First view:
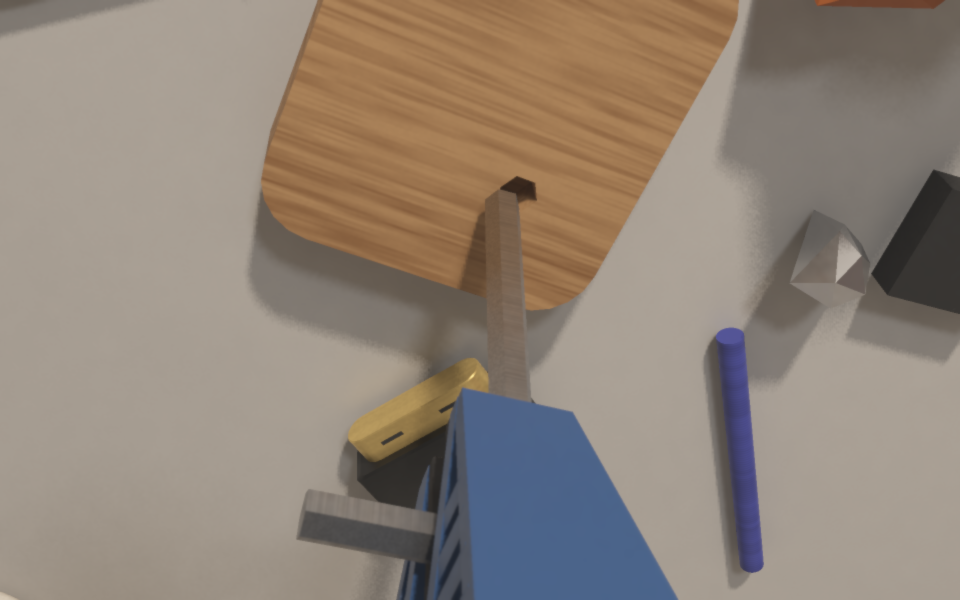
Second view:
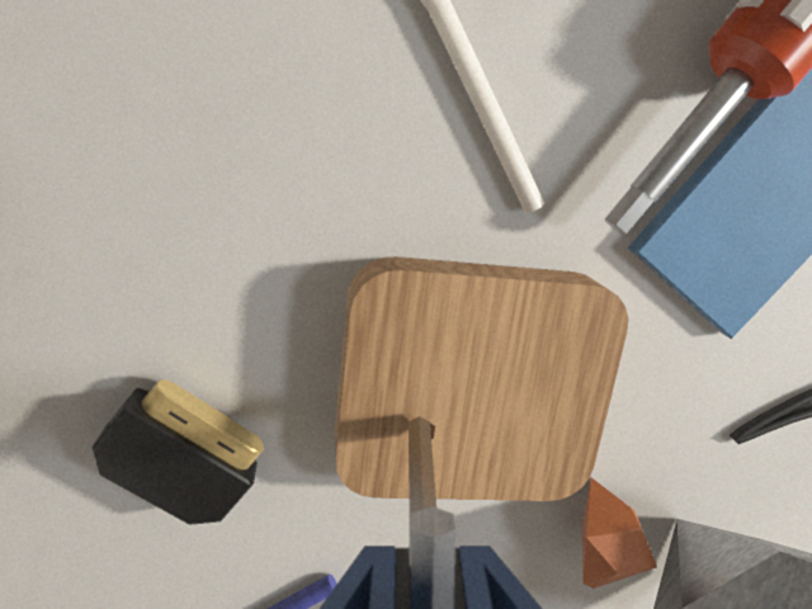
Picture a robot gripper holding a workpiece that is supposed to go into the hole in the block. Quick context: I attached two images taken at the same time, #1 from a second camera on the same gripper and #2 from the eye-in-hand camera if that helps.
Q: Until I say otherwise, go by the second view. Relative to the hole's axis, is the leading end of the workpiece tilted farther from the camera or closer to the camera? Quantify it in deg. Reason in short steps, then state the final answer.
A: Leading end at x=419, y=426
50 mm back along its center line: x=425, y=566
If it were straight, that would be at x=465, y=573
The difference has a component of 17.1 px closer to the camera
At about 4.61 px/mm, that's 17.1 / 4.61 = 3.7 mm
Its rear end leans asin(3.7 / 50) = 4° that way, so its leading end points farther from the camera
Answer: Farther, 4°

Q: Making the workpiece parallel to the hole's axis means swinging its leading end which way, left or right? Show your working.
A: Leading end at x=419, y=426
50 mm back along its center line: x=425, y=566
If it were straight, that would be at x=465, y=573
The difference has a component of 35.6 px left
At about 5.85 px/mm, that's 35.6 / 5.85 = 6.1 mm
Its rear end leans asin(6.1 / 50) = 7° that way, so its leading end points right
Answer: Left

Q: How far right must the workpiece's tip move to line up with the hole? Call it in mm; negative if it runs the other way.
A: 0.5

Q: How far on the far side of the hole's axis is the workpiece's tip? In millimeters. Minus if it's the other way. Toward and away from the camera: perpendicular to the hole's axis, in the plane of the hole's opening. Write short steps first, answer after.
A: The second view: leading end at x=419, y=426, hole at x=423, y=431
The first view: leading end at x=502, y=202, hole at x=518, y=194
Let g be the gap along the axis, d the offset away from the second view's camera, and s the offset to the right in the second view
s ≈ -0.5 mm
In the second view it looks -1.5 mm out along the axis: 0.53 g + 0.85 d = -1.5
In the first view it looks -3.1 mm across the axis (right is positive): 0.97 d + 0.26 s = -3.1
Solving: g = 2.1 mm, d = -3.1 mm
Answer: -3.1

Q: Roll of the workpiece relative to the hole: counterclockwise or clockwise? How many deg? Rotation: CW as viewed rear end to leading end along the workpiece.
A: Counterclockwise, 7°

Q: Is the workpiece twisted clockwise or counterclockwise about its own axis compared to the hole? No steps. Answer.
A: Counterclockwise

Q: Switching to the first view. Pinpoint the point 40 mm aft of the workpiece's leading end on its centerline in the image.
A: x=508, y=363

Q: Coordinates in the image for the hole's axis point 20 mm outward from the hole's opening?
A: x=533, y=252

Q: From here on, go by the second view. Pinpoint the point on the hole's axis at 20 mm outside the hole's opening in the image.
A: x=437, y=477

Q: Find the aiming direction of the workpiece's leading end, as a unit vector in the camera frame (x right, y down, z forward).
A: [0.00, -0.28, 0.96]

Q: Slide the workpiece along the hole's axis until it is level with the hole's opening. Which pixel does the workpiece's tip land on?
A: x=417, y=422

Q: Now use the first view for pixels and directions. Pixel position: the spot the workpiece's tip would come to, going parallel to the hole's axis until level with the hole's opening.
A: x=500, y=197

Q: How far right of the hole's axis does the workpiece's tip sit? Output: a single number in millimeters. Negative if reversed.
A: -3.1
